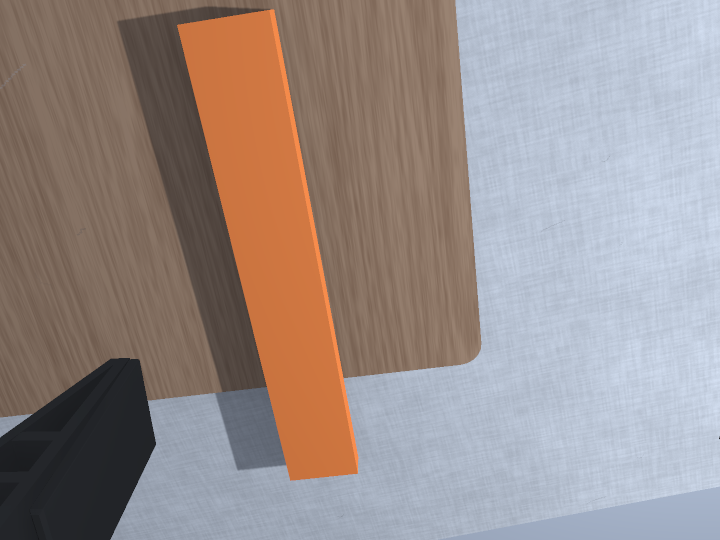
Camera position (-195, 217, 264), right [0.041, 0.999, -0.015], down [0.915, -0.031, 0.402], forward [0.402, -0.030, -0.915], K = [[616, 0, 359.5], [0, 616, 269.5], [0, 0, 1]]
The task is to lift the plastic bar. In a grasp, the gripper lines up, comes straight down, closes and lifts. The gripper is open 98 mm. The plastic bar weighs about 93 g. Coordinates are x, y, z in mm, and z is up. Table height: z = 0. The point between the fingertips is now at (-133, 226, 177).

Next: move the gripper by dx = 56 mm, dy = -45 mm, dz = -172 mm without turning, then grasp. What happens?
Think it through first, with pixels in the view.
Open fingertips: (196, 283) and (407, 280)
Their height above the table: 5 mm
Way in: clear.
The fingers overlap it by 8 mm from their tips.
Width at the pads: 38 mm
Once gripped, the pads press on it about 5° from head-on.
Weight: about 93 g
Center of mass: (283, 278), 3 mm horizontally from the middle of where it's gripped
The pads can hold that.
Answer: It's held firmly, and lifts cleanly.
